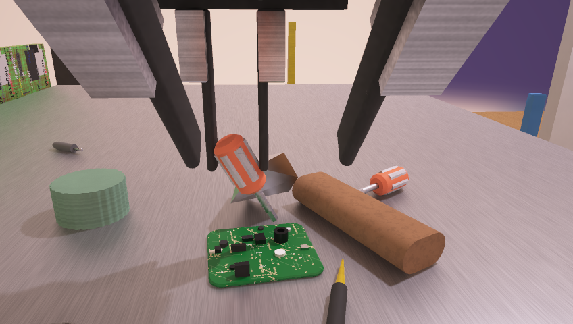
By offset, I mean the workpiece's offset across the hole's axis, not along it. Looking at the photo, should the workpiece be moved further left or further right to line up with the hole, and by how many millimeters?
Further right, 4.4 mm
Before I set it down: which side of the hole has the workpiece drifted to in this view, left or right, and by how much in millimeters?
Left, 4.4 millimeters
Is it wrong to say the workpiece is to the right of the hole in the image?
Yes
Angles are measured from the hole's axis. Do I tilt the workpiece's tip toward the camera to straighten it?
Yes.
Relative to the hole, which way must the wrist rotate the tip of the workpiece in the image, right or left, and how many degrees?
Left, 26 degrees
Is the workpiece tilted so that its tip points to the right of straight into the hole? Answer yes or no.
yes
